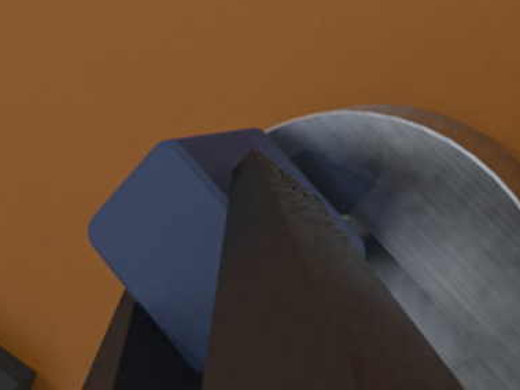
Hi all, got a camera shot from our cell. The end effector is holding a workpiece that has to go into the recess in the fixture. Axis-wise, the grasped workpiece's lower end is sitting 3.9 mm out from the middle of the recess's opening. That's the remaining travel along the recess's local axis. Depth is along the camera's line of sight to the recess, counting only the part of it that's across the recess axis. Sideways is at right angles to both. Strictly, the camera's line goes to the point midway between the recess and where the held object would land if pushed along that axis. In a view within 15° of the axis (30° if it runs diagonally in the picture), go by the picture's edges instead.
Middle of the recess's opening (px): [364, 321]
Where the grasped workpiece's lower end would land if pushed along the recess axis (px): [283, 224]
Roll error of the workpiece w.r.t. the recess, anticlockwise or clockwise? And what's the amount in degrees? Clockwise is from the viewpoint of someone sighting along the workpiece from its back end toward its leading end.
1° clockwise
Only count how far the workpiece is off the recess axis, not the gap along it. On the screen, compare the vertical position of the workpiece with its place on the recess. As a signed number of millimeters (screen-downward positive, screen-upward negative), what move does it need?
+15.9 mm
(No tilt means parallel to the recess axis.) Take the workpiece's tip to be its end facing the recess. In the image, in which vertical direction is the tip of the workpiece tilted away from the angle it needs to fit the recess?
Down
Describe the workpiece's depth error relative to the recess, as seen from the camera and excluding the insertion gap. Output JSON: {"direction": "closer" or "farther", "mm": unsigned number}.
{"direction": "farther", "mm": 4.2}
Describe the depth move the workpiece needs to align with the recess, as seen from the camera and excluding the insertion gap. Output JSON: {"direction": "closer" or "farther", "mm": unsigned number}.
{"direction": "closer", "mm": 4.2}
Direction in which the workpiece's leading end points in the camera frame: [0.42, 0.12, 0.90]
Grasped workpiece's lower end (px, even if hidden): [272, 228]
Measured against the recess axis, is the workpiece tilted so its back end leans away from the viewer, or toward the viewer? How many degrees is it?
1° away
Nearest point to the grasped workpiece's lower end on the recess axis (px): [356, 327]
